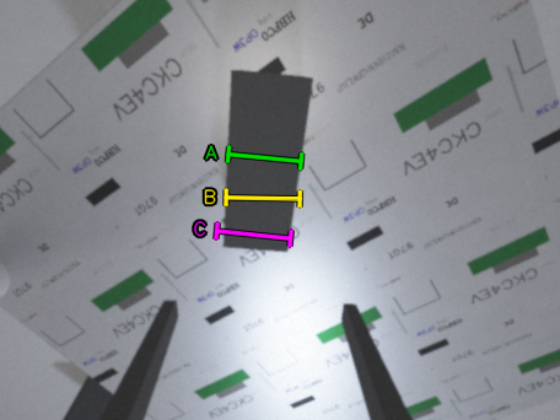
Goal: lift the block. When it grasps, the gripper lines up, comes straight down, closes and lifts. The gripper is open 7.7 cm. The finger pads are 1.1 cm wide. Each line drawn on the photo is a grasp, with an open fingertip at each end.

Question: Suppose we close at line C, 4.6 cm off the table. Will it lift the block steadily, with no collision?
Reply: No.
